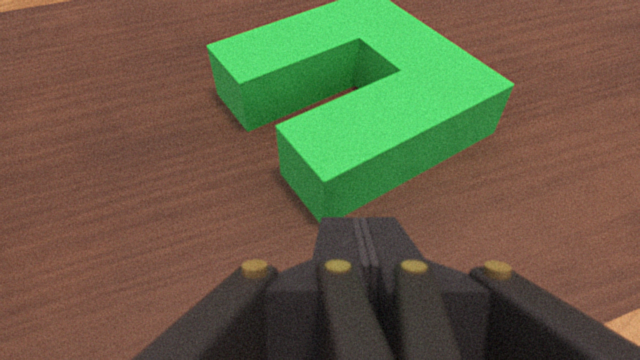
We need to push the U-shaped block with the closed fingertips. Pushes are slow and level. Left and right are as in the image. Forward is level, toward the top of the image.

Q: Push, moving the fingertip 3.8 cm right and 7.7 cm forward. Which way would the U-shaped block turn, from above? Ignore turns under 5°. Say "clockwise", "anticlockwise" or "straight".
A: anticlockwise

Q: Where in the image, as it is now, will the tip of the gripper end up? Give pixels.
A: [447, 72]

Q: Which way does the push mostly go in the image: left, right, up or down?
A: up

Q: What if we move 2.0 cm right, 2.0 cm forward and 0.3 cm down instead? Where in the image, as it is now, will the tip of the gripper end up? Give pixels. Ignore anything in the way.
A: [418, 193]

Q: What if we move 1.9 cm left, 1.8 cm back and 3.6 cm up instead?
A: [272, 232]

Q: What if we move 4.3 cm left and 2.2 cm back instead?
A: [181, 330]

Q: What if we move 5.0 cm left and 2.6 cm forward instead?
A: [190, 172]

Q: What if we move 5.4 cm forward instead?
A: [349, 111]
